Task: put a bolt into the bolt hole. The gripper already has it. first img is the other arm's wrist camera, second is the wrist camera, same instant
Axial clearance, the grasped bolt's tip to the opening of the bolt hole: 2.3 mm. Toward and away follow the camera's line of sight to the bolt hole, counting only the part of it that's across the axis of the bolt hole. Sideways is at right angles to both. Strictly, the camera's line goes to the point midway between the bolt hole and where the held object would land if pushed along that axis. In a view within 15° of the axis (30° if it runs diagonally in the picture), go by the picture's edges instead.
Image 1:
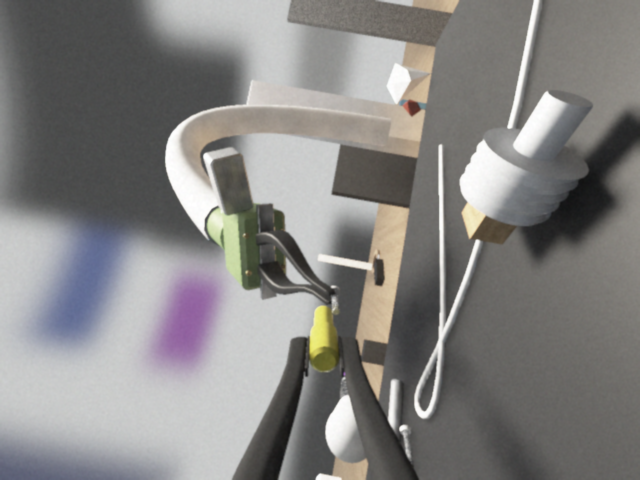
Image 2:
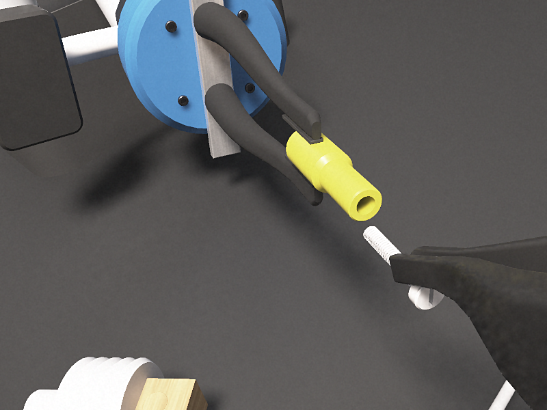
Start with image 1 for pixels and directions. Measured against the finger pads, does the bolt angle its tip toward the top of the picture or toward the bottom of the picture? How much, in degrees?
0°
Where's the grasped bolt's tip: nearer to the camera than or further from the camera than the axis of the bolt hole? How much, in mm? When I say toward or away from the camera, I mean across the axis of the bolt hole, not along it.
0 mm
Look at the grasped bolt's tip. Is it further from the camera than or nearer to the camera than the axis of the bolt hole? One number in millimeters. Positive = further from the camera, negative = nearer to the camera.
0
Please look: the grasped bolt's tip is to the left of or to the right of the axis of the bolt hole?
right
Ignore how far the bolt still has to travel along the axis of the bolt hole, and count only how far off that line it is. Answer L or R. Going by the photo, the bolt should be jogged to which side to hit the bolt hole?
L
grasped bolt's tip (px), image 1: (336, 311)
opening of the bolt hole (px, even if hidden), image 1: (323, 313)
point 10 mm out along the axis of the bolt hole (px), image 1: (323, 304)
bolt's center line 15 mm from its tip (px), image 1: (334, 299)
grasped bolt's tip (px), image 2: (370, 232)
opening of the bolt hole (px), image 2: (365, 205)
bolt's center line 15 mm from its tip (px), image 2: (401, 265)
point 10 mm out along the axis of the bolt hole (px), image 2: (386, 225)
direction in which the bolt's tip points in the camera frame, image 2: [-0.34, -0.47, 0.82]
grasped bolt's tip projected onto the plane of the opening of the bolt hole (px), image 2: (365, 227)
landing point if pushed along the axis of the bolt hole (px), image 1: (336, 313)
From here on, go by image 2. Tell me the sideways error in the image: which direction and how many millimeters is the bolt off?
Left, 4 mm
